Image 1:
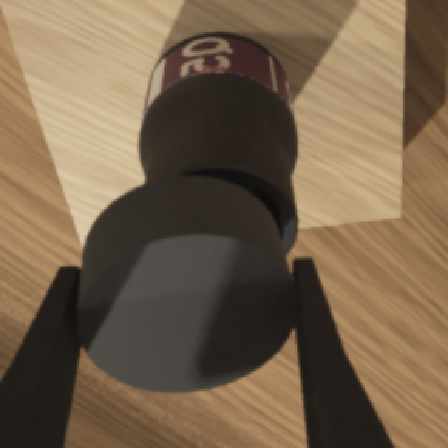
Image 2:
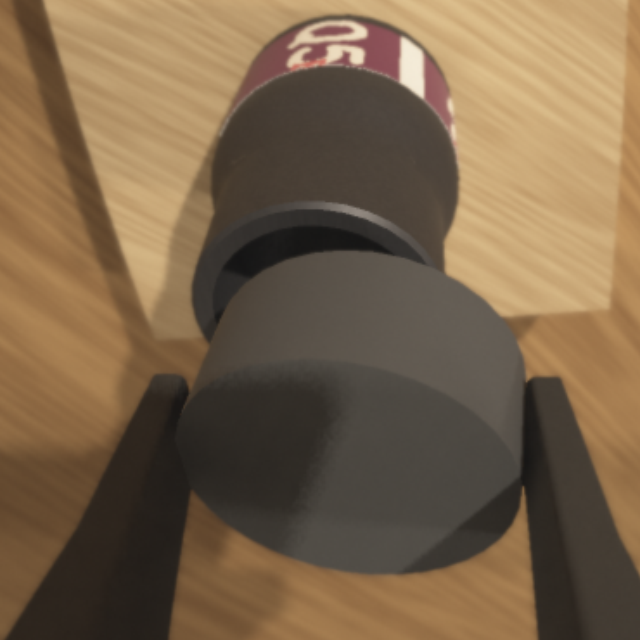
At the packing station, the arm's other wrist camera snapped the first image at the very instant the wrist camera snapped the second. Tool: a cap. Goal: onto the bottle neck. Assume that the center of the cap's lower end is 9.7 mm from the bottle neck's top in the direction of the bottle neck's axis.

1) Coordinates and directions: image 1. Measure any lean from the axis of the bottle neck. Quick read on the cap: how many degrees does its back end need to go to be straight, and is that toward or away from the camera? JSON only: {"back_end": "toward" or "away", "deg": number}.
{"back_end": "away", "deg": 1.9}

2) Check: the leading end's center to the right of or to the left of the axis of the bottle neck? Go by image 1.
left

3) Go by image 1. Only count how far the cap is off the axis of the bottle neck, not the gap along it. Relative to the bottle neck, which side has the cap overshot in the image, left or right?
Left

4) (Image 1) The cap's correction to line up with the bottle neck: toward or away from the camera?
Away

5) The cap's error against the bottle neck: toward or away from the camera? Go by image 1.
Toward
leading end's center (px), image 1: (182,255)
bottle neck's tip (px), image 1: (218,230)
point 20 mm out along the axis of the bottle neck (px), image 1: (218,299)
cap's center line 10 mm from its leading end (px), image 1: (187,290)
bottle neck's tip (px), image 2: (317,313)
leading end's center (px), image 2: (368,374)
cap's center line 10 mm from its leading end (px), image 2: (355,433)
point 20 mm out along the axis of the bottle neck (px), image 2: (304,423)
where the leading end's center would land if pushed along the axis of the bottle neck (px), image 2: (371,325)
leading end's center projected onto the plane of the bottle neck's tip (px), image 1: (184,224)
